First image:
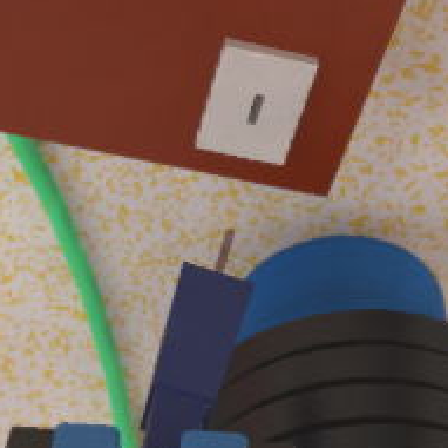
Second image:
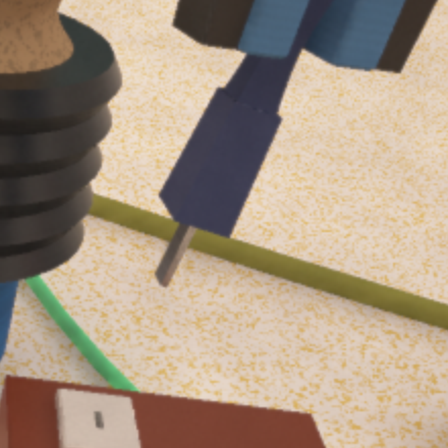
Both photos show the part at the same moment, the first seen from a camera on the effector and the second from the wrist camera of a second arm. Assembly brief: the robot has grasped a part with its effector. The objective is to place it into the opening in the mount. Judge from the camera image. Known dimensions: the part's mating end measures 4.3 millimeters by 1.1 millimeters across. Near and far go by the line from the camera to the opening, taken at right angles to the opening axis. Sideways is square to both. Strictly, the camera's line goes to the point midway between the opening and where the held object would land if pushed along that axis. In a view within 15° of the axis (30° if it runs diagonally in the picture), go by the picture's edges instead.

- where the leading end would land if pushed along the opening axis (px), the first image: [223, 120]
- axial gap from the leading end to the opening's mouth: 25.1 mm
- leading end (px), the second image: [160, 281]
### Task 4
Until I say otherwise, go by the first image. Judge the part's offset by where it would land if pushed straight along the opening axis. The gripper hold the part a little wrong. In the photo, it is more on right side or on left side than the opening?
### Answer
Left side
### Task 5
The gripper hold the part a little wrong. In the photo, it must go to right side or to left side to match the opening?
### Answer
Right side
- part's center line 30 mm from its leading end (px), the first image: [172, 429]
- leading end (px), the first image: [227, 241]
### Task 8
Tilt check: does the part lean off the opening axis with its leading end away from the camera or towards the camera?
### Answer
towards
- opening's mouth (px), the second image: [99, 419]
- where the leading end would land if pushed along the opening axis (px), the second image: [119, 412]
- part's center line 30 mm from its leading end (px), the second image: [256, 87]
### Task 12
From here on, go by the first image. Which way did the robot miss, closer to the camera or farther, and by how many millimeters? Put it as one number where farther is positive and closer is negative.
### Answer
+1.4 mm
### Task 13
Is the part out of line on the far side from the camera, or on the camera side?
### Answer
On the far side from the camera, 1.4 mm.
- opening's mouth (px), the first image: [255, 109]
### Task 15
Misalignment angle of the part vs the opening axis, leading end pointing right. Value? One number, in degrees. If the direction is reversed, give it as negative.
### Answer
12.7
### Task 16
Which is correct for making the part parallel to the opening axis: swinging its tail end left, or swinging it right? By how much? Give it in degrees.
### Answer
right, 12.7°
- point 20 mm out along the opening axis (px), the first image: [261, 203]
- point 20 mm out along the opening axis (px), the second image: [129, 316]
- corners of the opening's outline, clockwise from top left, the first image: [255, 93], [265, 95], [255, 125], [246, 123]
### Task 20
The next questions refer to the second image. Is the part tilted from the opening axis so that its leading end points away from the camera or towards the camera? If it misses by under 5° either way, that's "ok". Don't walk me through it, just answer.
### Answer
towards
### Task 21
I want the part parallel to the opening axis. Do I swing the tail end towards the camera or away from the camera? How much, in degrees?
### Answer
towards, 9.6°
